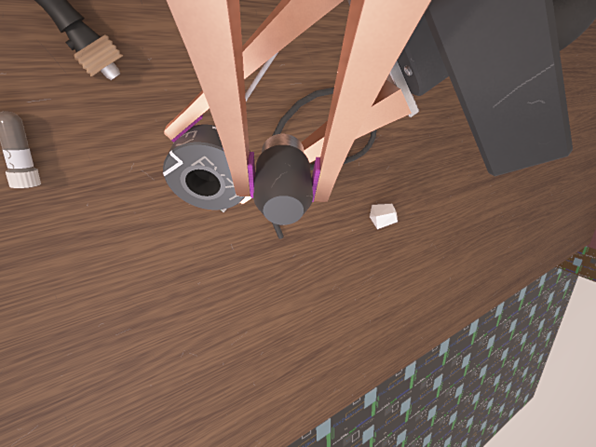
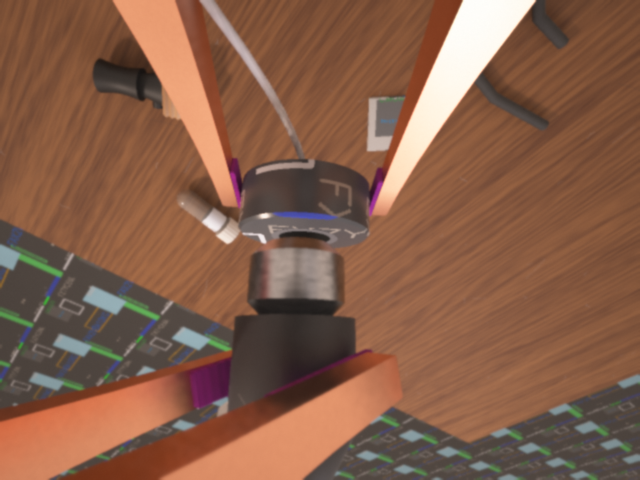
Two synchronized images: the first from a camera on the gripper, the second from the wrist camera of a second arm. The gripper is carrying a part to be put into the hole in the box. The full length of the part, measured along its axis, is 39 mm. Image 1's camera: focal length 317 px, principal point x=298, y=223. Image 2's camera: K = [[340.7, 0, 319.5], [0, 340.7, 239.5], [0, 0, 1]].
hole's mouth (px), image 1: x=203, y=183
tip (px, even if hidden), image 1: x=282, y=149
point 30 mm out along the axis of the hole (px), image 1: x=189, y=222
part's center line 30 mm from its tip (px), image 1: x=283, y=193
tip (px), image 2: x=298, y=246
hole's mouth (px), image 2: x=304, y=237
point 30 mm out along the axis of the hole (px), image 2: x=299, y=320
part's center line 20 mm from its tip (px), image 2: x=294, y=351
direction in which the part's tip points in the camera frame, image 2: [0.01, -0.96, 0.28]
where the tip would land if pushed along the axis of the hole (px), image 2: x=302, y=171
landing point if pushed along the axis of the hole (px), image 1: x=284, y=130
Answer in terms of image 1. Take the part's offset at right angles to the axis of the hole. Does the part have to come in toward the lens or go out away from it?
out
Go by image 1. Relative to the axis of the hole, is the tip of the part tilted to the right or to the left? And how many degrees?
left, 2.6°
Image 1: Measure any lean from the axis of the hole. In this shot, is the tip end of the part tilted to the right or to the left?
It's tilted to the left.
